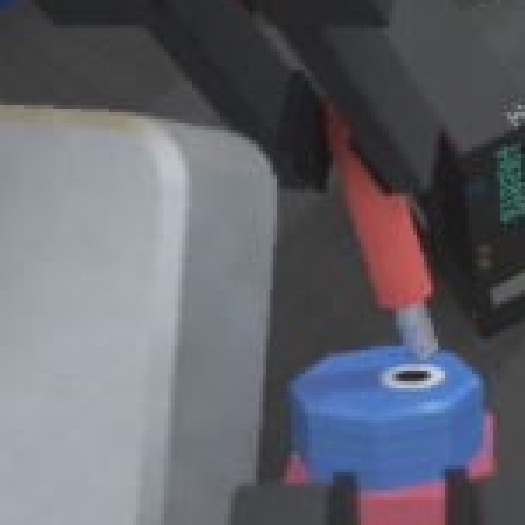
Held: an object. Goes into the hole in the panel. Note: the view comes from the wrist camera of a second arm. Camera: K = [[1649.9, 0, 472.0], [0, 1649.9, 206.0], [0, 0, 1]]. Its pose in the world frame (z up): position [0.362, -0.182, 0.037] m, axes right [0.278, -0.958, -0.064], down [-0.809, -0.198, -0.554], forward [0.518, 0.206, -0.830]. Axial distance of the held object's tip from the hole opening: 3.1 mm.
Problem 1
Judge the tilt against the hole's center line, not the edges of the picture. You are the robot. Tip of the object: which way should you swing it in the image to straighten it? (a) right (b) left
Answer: b
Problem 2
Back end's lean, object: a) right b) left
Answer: b
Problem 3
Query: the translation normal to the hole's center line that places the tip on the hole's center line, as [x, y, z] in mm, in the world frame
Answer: [-1.8, 1.5, 1.1]
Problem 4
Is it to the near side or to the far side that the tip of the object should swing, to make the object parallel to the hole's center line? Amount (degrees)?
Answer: 2° to the near side
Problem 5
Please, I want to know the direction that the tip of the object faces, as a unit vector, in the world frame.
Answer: [-0.52, -0.37, -0.77]
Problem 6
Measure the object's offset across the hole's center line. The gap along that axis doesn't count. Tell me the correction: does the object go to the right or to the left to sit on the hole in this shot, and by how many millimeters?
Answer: To the left, 2.1 millimeters
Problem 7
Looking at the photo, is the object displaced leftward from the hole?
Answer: No
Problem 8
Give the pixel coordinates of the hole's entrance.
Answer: [412, 376]
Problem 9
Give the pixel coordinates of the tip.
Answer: [423, 355]
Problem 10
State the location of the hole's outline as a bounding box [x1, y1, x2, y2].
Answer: [394, 370, 430, 383]
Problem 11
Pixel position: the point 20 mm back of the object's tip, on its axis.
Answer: [390, 247]
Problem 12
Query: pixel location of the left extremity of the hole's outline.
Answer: [394, 377]
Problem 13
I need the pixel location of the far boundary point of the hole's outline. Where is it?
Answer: [412, 370]
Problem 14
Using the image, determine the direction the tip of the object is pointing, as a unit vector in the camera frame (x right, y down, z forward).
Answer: [0.26, 0.92, 0.30]
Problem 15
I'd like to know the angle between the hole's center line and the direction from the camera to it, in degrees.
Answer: 69
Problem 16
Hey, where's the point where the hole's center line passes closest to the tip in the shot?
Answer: [411, 359]
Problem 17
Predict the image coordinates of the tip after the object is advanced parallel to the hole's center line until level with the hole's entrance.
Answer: [424, 372]
